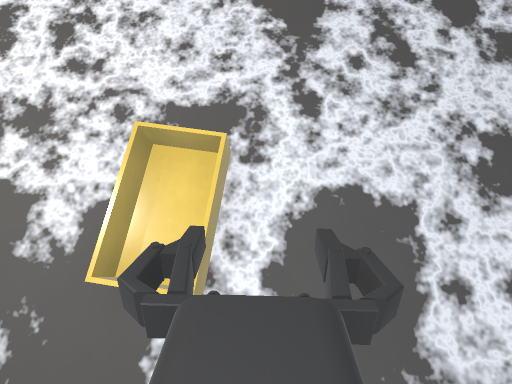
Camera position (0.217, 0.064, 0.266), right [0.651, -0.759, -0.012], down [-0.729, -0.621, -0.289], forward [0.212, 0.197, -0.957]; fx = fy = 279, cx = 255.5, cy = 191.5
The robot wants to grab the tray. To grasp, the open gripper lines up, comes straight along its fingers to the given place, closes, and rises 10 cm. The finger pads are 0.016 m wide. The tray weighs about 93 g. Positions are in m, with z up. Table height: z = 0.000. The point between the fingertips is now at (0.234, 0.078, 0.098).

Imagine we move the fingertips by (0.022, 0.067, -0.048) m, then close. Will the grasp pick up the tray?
No
